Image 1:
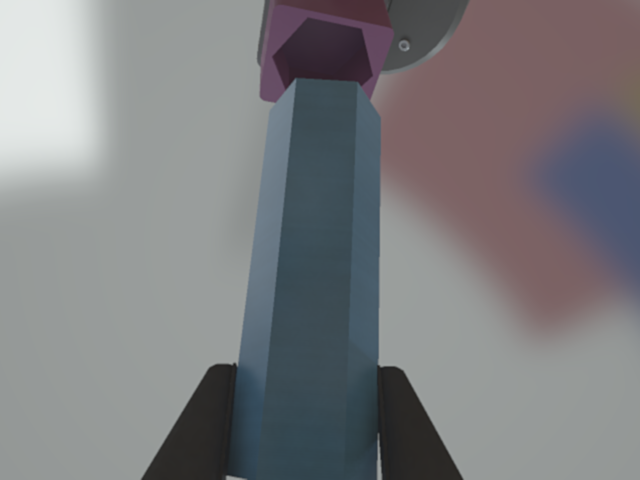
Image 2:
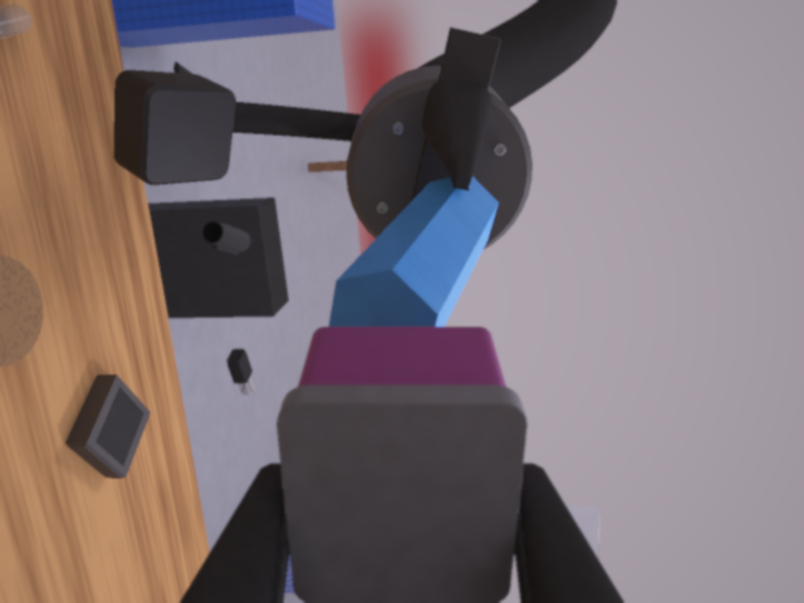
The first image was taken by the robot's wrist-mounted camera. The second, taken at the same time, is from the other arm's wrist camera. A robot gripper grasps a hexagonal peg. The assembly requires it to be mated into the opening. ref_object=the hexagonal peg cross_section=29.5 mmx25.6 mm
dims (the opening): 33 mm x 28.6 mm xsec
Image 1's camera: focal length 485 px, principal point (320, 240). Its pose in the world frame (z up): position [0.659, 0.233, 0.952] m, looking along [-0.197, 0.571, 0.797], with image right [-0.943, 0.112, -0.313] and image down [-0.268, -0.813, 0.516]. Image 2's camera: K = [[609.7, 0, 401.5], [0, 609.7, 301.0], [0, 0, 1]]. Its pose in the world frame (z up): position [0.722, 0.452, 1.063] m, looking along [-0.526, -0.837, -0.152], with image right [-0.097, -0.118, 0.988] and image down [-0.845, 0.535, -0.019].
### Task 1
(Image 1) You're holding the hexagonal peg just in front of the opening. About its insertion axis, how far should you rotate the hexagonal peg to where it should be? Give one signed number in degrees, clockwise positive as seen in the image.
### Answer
+12°
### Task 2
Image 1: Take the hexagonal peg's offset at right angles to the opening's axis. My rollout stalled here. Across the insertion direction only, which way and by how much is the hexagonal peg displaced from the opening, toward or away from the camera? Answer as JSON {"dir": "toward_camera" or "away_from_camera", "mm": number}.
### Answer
{"dir": "toward_camera", "mm": 6}
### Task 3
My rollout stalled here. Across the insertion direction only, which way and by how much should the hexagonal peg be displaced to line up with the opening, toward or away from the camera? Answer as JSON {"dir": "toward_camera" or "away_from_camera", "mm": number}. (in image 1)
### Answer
{"dir": "away_from_camera", "mm": 6}
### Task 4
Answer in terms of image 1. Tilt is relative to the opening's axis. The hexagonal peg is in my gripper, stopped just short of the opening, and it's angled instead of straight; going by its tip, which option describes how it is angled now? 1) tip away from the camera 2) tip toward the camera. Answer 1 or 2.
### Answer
2
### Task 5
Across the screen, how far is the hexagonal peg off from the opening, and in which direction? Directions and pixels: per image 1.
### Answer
1 mm to the left
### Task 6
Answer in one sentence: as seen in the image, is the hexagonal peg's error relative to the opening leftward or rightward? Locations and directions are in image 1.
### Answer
Its error is leftward.
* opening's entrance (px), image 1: (323, 66)
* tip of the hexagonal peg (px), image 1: (325, 114)
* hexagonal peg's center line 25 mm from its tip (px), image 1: (319, 197)
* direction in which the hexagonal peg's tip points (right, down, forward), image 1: [0.06, -0.91, 0.40]
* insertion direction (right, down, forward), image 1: [-0.05, -0.77, 0.64]
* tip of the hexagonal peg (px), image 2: (380, 323)
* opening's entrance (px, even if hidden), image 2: (401, 412)
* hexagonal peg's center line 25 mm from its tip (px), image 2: (410, 281)
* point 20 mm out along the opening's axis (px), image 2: (401, 360)
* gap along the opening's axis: 33 mm
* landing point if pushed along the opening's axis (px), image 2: (375, 400)
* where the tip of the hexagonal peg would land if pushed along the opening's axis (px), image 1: (318, 50)
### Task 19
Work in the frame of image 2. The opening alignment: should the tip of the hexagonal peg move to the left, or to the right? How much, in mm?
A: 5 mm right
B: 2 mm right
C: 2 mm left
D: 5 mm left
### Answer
A
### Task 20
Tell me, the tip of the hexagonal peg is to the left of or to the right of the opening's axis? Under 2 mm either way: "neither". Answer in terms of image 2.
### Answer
left
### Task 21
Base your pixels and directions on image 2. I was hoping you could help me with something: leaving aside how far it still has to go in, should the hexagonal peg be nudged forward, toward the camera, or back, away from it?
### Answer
back
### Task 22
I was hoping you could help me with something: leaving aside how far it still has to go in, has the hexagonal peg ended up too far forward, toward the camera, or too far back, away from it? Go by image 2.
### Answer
forward
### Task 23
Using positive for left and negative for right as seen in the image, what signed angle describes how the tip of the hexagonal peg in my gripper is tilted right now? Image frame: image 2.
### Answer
17°
